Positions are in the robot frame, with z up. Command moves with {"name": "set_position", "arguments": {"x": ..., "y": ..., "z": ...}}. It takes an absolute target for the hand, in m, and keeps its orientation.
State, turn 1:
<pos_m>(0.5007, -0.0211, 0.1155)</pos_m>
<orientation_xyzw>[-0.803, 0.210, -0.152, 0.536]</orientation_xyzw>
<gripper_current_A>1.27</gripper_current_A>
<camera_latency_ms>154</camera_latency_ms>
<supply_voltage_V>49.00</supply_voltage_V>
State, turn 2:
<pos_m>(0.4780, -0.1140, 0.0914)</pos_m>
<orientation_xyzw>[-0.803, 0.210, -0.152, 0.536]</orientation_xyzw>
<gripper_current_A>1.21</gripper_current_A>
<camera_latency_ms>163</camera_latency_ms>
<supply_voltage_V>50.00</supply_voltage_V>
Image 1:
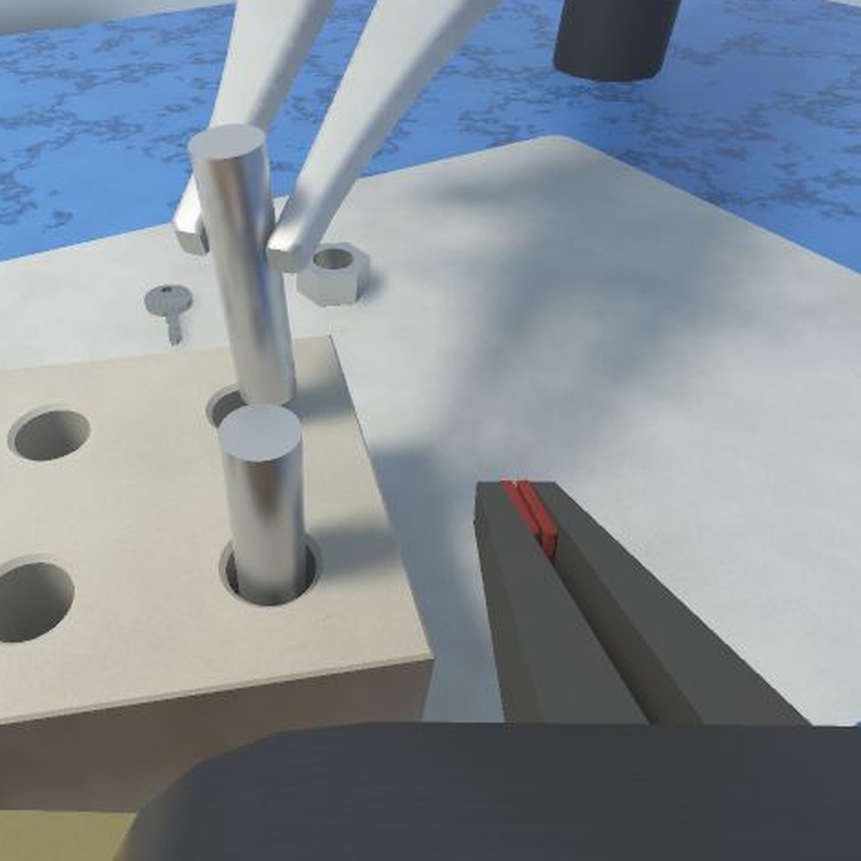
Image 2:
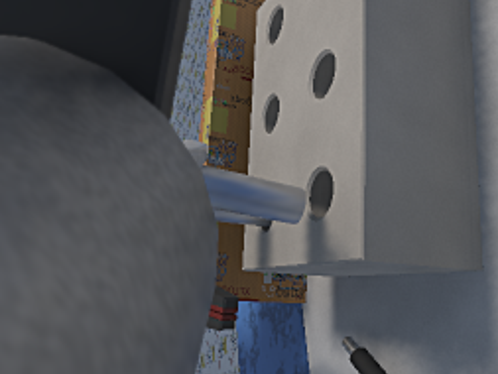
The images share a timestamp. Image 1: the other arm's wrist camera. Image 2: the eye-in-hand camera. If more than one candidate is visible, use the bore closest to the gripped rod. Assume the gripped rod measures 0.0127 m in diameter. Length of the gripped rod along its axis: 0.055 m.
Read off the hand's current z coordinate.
0.0914
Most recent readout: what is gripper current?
1.21 A
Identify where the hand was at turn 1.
(0.5007, -0.0211, 0.1155)
